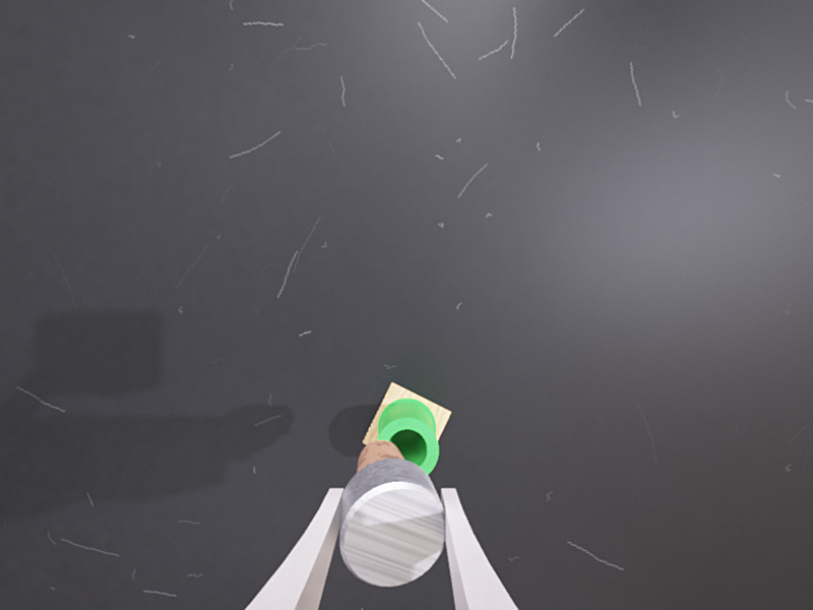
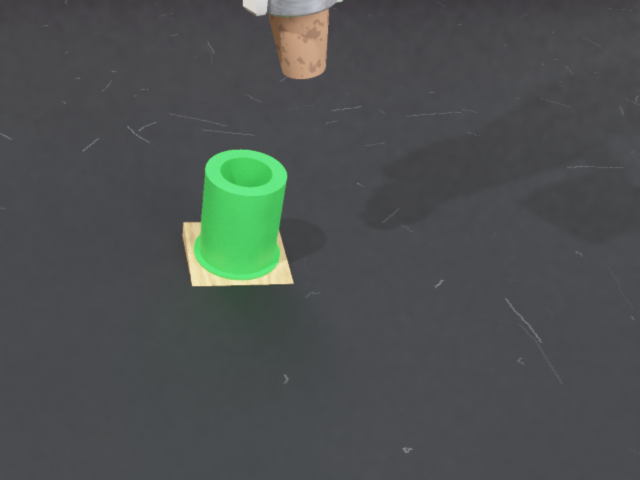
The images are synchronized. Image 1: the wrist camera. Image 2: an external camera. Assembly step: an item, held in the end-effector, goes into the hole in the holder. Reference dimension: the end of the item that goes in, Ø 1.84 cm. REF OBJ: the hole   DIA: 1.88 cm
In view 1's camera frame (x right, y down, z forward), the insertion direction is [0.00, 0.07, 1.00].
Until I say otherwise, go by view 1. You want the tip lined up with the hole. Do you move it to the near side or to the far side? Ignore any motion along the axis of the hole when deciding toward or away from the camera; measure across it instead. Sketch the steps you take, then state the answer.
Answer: View 1: tip at (379, 460), hole at (407, 449)
View 2: tip at (304, 68), hole at (246, 172)
Let g be the gap along the axis, d the offset away from view 1's camera, and s the offset to the right in view 1
s ≈ -10.2 mm
In view 1 it looks 3.2 mm out along the axis: 0.32 g + 0.94 d + 0.09 s = 3.2
In view 2 it looks 35.3 mm out along the axis: 0.83 g + 0.47 d - 0.3 s = 35.3
Solving: g = 45.0 mm, d = -11.0 mm
Answer: far side
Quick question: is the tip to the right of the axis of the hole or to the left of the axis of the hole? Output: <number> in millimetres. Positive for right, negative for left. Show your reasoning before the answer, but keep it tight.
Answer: Tip at (379, 460), hole at (407, 449)
Gap along the axis ≈ 44.7 mm
Pushed straight in, it lands at (387, 424)
Its miss has a component of 22.1 px left
Scale that way ≈ 2.17 px/mm
Offset = 22.1 / 2.17 = 10.2 mm
Answer: -10.2
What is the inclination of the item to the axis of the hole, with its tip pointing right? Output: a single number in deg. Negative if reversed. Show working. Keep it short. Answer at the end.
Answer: Tip at (379, 460)
30 mm back along its center line: (392, 520)
If it were straight, that would be at (370, 505)
The difference has a component of 23.0 px right
At about 4.01 px/mm, that's 23.0 / 4.01 = 5.7 mm
Its tail end leans asin(5.7 / 30) = 11° that way, so its tip points left
Answer: -11
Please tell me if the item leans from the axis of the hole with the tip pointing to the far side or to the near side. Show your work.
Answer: If it were straight, the item would be seen about 20° from end-on
It's seen about 28° from end-on
Its tail end leans 28 - 20 = 8° to the far side, so its tip points to the near side
Answer: near side
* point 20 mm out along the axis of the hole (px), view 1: (407, 467)
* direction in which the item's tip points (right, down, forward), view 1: [-0.18, -0.07, 0.98]
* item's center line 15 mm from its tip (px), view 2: (299, 24)
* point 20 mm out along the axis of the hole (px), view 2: (252, 123)
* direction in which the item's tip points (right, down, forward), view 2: [0.07, 0.78, 0.62]
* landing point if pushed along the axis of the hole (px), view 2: (286, 182)
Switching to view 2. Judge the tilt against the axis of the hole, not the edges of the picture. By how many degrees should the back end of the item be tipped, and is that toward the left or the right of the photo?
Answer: 13°, toward the right.
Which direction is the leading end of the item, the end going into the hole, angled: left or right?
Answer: right
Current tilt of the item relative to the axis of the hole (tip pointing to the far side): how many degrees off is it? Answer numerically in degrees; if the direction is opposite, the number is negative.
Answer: 1
